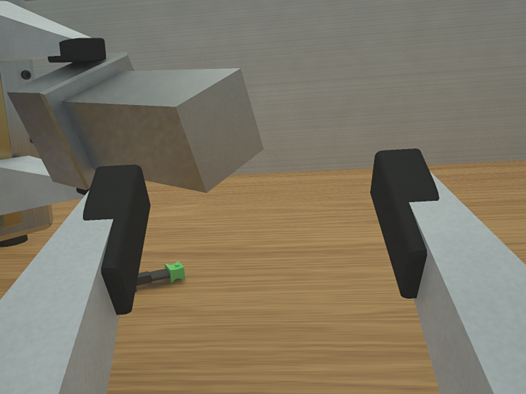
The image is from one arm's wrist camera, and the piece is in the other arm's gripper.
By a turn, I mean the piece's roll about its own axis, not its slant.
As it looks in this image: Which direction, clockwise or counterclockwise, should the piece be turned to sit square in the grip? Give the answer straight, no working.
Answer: clockwise
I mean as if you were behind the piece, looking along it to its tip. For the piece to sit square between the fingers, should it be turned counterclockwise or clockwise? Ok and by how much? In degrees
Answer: 19.9° counterclockwise
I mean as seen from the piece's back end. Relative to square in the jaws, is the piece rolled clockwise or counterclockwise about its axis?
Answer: clockwise
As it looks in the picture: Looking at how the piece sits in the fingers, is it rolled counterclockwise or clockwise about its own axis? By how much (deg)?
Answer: 19.9° counterclockwise
